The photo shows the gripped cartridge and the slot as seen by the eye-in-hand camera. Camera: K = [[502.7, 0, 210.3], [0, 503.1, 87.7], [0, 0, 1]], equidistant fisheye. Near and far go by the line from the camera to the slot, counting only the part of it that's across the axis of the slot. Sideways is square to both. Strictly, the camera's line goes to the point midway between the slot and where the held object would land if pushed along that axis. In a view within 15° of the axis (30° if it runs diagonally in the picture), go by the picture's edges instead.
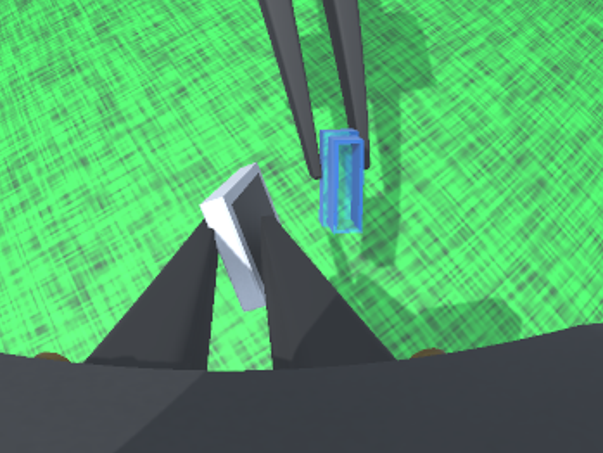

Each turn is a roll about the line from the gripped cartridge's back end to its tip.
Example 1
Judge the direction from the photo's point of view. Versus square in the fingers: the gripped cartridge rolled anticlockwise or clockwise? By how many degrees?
Anticlockwise, 21°
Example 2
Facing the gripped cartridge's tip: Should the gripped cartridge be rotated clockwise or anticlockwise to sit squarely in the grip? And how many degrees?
Anticlockwise, 21°
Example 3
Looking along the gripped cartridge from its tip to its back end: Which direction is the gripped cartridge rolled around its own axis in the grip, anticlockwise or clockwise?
Clockwise
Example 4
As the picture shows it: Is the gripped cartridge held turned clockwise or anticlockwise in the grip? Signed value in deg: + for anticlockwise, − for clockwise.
21
